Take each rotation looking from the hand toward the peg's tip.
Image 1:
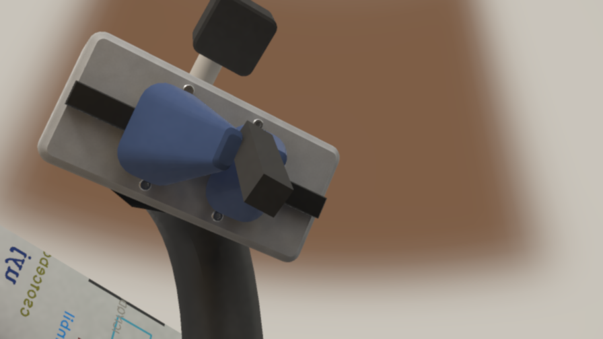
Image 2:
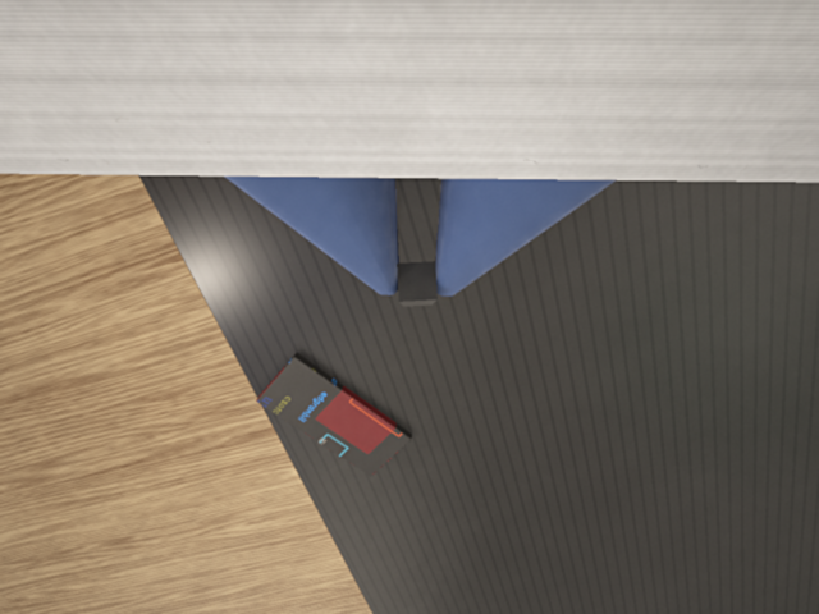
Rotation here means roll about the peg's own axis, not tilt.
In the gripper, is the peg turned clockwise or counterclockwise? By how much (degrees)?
Counterclockwise, 4.0°
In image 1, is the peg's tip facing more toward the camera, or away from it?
Toward
